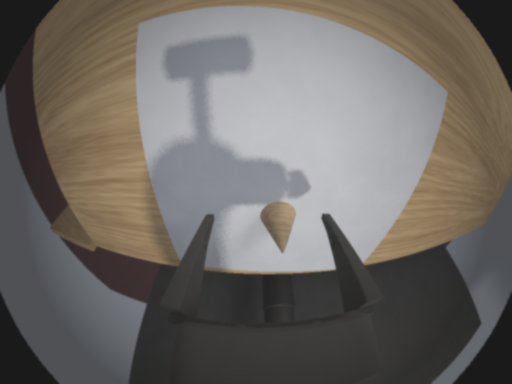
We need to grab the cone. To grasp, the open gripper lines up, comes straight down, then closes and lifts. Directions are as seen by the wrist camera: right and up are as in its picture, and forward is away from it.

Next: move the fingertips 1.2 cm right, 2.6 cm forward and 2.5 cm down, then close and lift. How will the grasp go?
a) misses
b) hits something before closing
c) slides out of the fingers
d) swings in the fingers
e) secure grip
e

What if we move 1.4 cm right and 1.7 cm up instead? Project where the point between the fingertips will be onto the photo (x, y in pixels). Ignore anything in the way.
[285, 197]
